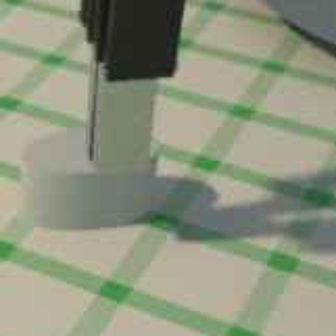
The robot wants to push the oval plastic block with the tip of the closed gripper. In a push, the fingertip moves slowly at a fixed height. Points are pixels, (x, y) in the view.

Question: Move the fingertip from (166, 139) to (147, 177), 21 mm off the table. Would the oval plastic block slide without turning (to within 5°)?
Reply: No
